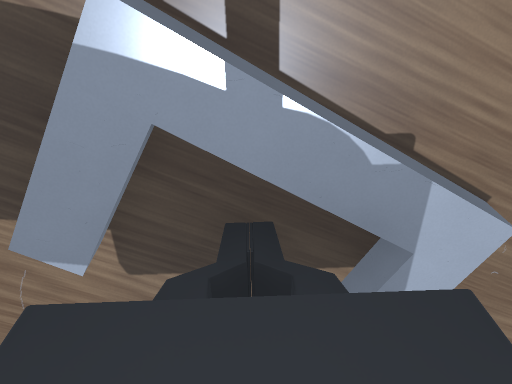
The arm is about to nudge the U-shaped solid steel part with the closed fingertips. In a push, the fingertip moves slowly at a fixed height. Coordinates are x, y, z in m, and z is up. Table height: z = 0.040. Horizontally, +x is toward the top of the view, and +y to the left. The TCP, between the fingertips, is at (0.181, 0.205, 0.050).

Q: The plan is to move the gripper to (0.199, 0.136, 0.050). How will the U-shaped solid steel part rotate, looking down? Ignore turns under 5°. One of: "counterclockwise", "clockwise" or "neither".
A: counterclockwise

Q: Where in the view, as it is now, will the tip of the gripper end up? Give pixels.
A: (443, 203)

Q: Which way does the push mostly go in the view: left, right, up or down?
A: right

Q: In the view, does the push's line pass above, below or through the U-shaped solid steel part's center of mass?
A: Below it
